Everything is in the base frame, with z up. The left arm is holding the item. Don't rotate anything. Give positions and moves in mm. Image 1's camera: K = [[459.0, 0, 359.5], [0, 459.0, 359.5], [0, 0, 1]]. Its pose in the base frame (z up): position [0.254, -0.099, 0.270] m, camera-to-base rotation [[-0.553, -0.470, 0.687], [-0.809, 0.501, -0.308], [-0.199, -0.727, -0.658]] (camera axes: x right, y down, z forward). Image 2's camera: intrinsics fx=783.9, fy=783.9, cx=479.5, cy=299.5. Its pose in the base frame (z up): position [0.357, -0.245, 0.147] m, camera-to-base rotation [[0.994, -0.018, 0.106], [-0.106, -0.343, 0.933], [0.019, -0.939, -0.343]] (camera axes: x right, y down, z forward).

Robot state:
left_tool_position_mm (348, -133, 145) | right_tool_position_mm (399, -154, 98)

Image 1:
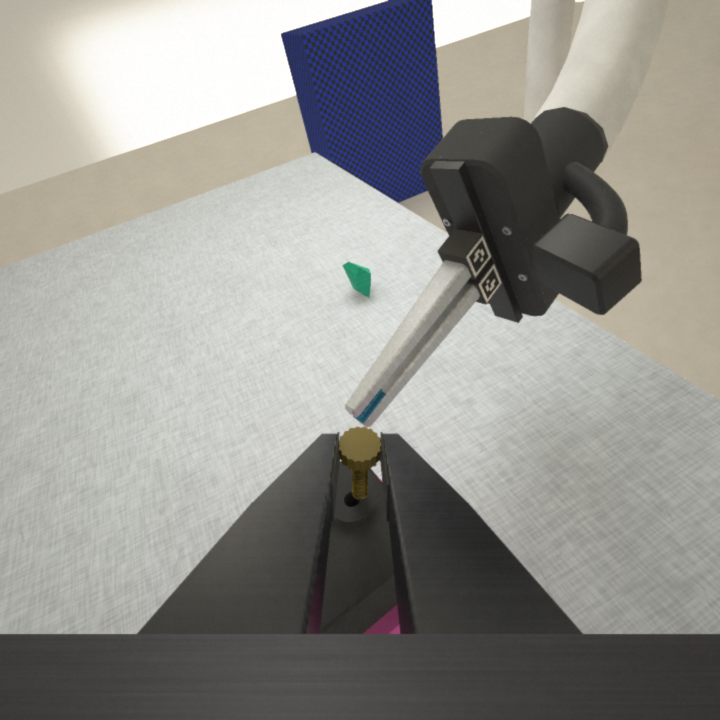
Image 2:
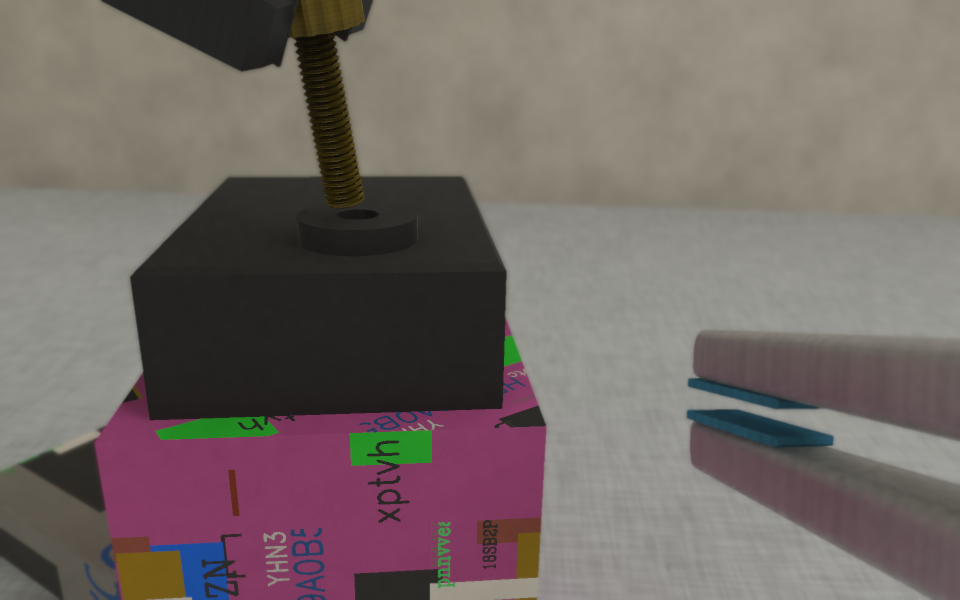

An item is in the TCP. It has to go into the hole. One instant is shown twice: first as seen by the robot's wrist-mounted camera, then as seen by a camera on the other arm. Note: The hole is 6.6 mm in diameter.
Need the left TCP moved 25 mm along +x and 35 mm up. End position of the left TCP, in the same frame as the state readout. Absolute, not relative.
(373, -133, 180)
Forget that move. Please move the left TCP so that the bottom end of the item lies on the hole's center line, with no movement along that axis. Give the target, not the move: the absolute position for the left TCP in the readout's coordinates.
(350, -130, 145)
